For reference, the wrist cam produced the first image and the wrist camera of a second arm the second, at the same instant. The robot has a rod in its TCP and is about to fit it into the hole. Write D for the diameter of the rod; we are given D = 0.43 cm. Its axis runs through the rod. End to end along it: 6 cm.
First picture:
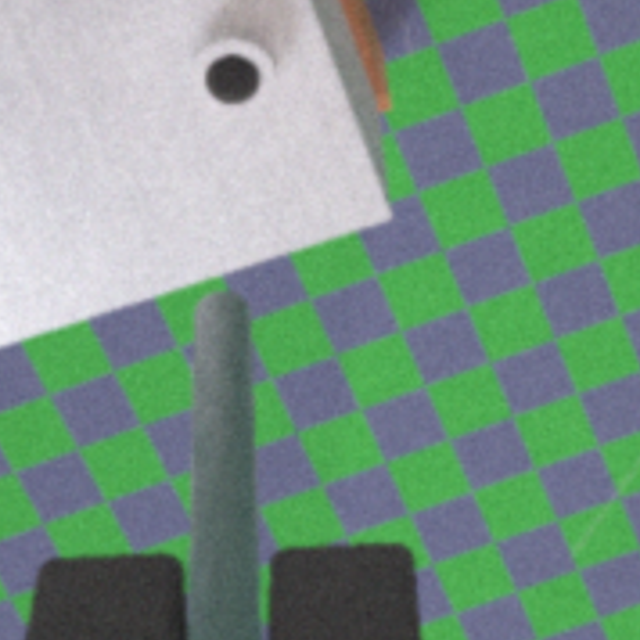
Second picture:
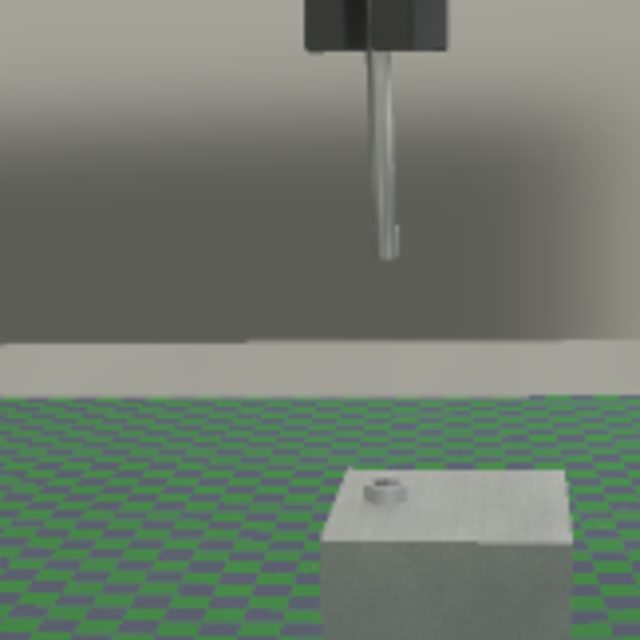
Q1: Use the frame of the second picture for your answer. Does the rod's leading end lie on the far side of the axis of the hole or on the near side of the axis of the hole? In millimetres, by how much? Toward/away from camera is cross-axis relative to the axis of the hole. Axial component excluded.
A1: 0 mm

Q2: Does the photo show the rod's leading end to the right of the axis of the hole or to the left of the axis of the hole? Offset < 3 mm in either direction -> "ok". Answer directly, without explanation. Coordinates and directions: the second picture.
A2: ok

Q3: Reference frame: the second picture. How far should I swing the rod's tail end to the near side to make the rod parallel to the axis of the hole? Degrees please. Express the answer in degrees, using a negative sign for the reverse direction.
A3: +1
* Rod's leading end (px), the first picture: x=222, y=315
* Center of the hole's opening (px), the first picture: x=232, y=79
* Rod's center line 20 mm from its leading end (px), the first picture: x=224, y=482
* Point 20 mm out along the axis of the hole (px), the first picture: x=229, y=177
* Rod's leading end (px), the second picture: x=385, y=257
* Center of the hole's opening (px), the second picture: x=386, y=482
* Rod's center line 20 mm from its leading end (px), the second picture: x=381, y=146
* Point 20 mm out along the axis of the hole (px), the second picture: x=385, y=375
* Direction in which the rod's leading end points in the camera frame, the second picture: [0.04, 0.99, 0.17]
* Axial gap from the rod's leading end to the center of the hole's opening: 42 mm
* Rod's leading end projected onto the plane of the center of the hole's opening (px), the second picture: x=387, y=482
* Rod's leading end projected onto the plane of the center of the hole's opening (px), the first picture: x=231, y=83

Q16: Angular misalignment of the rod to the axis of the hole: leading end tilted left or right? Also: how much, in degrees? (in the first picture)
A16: 1° left
